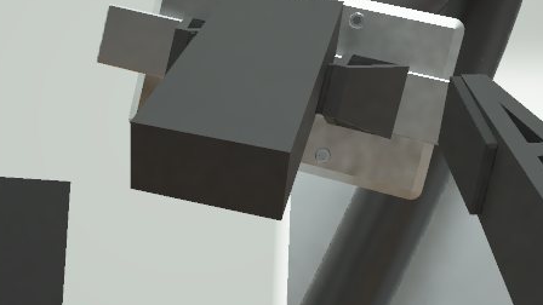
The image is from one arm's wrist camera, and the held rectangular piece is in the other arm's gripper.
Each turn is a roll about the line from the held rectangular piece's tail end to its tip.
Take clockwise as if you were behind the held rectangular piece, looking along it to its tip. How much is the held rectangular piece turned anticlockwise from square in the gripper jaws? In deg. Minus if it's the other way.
-4.0
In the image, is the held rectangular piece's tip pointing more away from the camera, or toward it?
toward
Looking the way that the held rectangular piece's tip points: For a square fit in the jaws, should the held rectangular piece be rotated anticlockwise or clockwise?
anticlockwise
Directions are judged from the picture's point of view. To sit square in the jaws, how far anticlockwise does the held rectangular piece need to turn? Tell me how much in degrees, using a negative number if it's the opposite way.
-4.0
